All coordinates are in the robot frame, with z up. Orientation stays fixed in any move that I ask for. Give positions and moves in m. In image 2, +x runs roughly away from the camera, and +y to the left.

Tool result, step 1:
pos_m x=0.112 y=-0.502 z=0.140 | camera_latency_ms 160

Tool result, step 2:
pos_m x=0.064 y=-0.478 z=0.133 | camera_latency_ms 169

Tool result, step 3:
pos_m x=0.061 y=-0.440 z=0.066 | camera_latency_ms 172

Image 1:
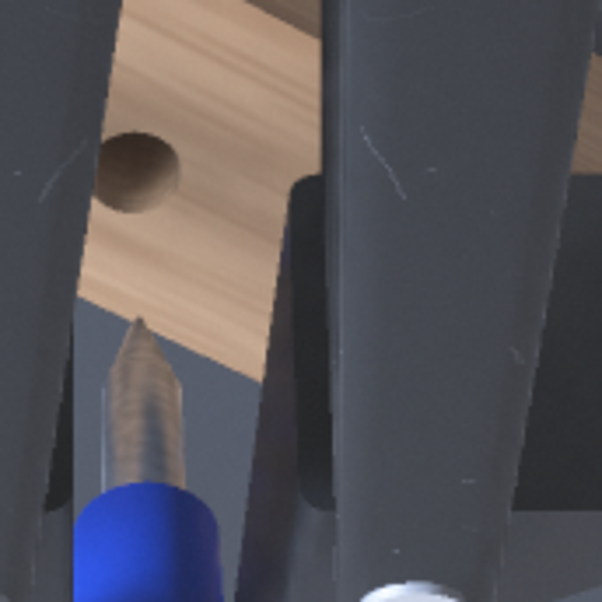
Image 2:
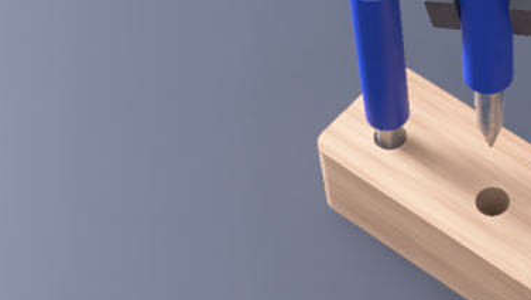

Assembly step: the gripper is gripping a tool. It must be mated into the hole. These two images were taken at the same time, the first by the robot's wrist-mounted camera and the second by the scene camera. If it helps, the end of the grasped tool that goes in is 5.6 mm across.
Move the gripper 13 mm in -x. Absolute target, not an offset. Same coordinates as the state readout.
x=0.048 y=-0.440 z=0.066
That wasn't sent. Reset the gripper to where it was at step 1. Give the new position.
x=0.112 y=-0.502 z=0.140
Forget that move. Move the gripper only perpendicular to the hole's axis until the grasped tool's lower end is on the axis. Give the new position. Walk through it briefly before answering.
Now at x=0.061 y=-0.440 z=0.066
Move by x=-0.001 y=0.000 z=0.000
x: 0.061 - 0.001 = 0.060
y: -0.440 + 0.000 = -0.440
z: 0.066 + 0.000 = 0.066
Final answer: x=0.060 y=-0.440 z=0.066
